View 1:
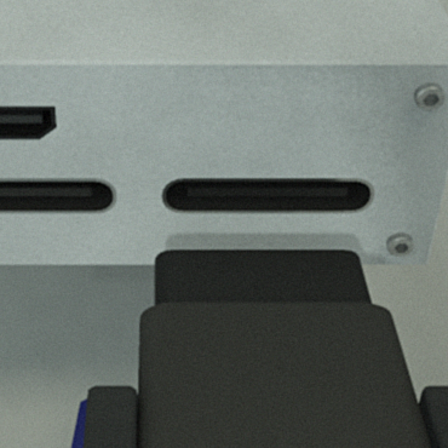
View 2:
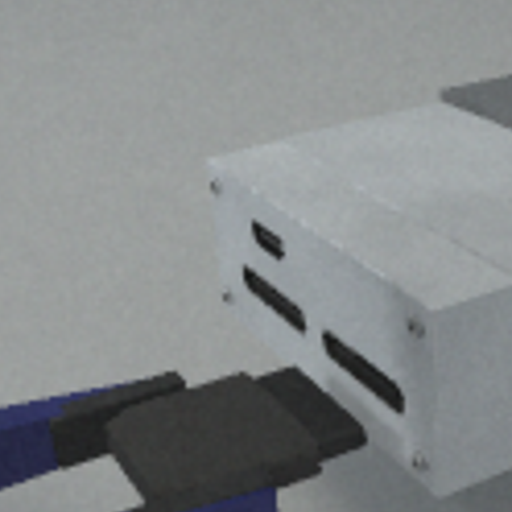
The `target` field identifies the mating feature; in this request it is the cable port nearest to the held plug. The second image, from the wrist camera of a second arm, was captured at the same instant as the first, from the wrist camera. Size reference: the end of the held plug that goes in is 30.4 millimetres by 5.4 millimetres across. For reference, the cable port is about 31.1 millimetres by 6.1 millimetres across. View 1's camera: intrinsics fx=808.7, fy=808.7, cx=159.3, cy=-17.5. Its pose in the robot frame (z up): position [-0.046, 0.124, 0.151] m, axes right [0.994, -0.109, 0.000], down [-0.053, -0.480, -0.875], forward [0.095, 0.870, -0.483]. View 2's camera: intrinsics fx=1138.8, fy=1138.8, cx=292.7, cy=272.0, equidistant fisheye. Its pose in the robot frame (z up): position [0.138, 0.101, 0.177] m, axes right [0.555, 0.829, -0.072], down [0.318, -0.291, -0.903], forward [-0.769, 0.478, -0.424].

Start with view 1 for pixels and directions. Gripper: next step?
Shift the held plug 3.1 mm to the right and 6.1 mm nearer to the camera. Then guide it straight in.
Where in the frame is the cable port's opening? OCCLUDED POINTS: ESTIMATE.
(268, 196)
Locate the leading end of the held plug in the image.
(256, 261)
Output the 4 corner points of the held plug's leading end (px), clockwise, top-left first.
(155, 248), (360, 248), (356, 274), (155, 274)
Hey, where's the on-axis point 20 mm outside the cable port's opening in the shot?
(286, 305)
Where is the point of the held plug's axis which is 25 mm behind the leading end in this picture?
(278, 423)
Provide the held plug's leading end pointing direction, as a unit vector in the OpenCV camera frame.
[0.00, -0.48, 0.88]
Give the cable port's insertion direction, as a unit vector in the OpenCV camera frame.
[0.00, -0.48, 0.88]
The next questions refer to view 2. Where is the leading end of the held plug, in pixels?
(328, 404)
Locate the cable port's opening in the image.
(361, 370)
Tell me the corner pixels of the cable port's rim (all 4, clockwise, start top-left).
(322, 326), (402, 390), (403, 417), (324, 352)
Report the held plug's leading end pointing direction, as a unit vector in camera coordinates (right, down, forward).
[0.88, -0.25, 0.39]
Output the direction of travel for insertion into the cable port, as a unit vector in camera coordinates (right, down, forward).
[0.88, -0.25, 0.39]
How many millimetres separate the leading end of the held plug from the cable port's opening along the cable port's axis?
6.7 mm
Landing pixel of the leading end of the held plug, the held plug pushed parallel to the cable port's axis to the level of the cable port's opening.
(357, 394)
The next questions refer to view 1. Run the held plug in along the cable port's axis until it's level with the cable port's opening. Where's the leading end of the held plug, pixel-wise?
(252, 227)
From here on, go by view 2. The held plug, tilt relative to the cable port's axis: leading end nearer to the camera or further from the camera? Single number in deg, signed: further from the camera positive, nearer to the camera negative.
0
